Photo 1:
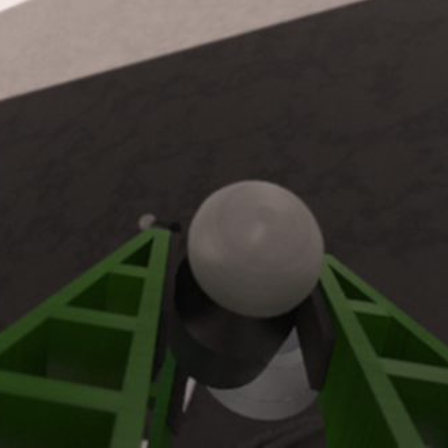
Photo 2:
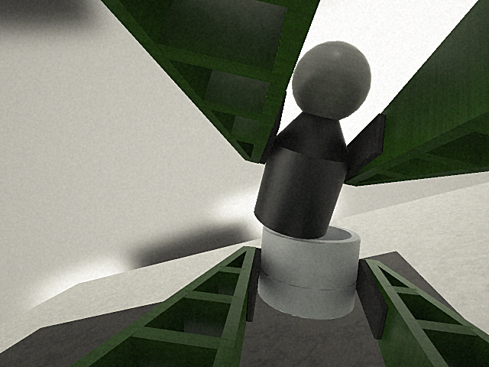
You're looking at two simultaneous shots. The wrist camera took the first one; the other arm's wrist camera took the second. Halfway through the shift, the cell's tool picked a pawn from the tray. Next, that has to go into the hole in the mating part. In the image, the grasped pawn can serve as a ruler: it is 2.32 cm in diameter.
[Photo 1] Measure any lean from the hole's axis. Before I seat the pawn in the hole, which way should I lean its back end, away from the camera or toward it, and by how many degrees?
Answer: Away from the camera, by 13.1 degrees.
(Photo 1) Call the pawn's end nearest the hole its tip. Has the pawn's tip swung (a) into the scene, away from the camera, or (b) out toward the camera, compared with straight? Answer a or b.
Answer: a
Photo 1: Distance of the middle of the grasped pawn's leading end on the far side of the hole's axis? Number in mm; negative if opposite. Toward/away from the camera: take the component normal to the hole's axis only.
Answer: -12.4
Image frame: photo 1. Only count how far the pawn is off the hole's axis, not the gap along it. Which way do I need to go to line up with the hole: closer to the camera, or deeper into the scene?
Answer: Deeper into the scene.
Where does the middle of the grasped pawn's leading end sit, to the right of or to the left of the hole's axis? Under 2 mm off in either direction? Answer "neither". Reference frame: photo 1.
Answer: left
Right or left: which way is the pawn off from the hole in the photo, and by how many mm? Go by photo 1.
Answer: Left, 9.4 mm
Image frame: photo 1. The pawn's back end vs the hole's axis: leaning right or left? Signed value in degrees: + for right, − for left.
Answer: +9.0
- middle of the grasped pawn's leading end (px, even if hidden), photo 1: [219, 332]
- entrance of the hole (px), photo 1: [261, 300]
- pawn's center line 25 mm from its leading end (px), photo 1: [237, 288]
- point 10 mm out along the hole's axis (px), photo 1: [262, 274]
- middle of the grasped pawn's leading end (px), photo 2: [289, 221]
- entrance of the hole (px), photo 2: [310, 229]
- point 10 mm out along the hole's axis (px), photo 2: [312, 201]
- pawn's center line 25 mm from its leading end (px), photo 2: [312, 143]
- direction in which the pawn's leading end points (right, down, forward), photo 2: [-0.22, 0.93, 0.30]
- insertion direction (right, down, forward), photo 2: [-0.07, 0.99, 0.07]
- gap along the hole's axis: 4.9 mm
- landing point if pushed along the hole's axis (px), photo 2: [288, 236]
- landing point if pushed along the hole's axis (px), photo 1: [219, 345]
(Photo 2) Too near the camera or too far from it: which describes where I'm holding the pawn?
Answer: Too near the camera.
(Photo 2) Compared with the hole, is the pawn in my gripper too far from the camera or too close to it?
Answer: It's too close to the camera.
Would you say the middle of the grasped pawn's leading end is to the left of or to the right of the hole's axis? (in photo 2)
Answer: left
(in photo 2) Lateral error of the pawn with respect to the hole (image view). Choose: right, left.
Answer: Left
